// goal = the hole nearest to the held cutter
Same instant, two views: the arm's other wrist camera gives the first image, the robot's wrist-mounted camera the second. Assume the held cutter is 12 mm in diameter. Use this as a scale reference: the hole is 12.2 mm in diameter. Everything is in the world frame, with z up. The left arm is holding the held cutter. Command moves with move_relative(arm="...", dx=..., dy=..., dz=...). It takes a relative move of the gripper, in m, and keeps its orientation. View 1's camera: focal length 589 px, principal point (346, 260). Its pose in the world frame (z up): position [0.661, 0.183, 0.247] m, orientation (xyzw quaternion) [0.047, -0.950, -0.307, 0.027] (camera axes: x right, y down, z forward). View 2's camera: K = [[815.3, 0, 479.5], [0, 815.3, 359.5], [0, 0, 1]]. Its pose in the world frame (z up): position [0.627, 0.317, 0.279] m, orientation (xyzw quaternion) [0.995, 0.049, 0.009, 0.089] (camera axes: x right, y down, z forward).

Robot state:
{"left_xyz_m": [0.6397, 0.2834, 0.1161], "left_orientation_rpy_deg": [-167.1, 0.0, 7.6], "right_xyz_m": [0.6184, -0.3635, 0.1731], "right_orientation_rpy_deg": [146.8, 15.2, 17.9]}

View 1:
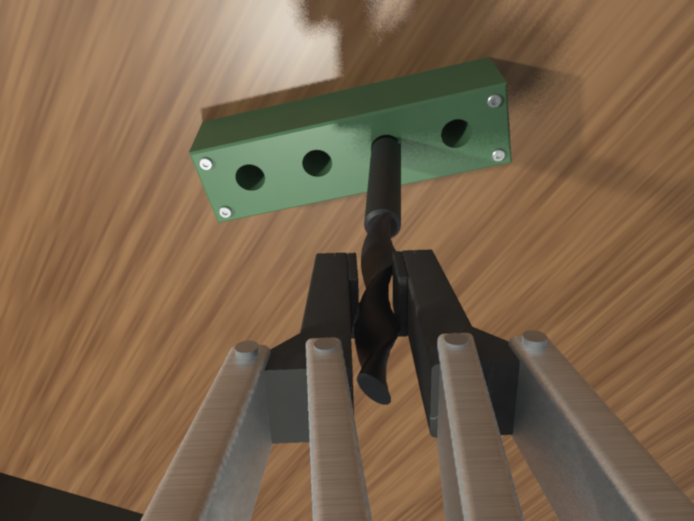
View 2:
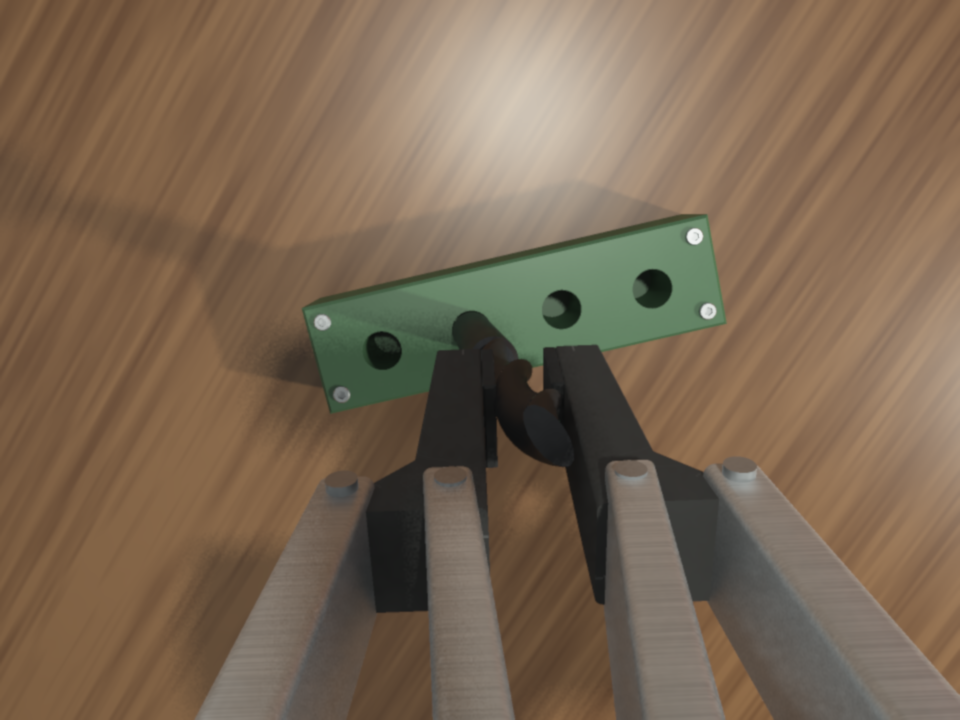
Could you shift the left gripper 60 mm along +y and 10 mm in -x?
move_relative(arm="left", dx=-0.0100, dy=0.0600, dz=0.0000)
